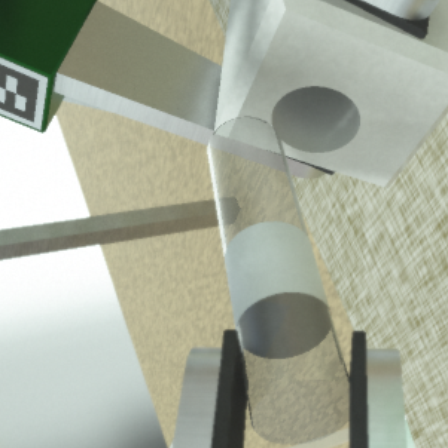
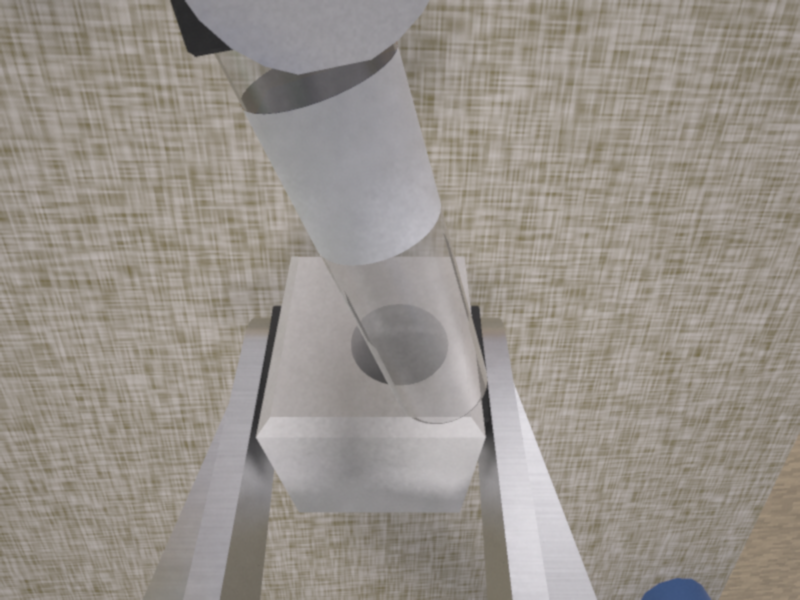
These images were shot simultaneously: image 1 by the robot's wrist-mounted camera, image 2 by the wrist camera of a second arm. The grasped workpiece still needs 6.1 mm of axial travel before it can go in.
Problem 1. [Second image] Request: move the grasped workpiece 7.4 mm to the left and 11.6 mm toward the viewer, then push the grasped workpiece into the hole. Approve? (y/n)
No. That move goes the wrong way. Swing the grasped workpiece's rear end 17 deg to the right and 5 deg toward the viewer, pivoting on its tip. Shift the grasped workpiece 7.4 mm to the left and 11.6 mm away from the viewer. Then push it straight in.
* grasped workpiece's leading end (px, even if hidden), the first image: [244, 147]
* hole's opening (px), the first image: [316, 121]
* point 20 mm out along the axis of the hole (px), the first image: [314, 200]
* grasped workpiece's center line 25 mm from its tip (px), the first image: [262, 228]
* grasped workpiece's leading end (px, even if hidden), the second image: [441, 385]
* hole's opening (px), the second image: [399, 342]
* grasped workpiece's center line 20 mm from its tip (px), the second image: [406, 296]
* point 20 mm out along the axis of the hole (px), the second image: [399, 266]
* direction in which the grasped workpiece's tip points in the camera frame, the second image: [0.28, 0.68, 0.68]
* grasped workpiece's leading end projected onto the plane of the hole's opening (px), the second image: [439, 403]
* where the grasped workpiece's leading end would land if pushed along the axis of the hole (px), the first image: [246, 124]
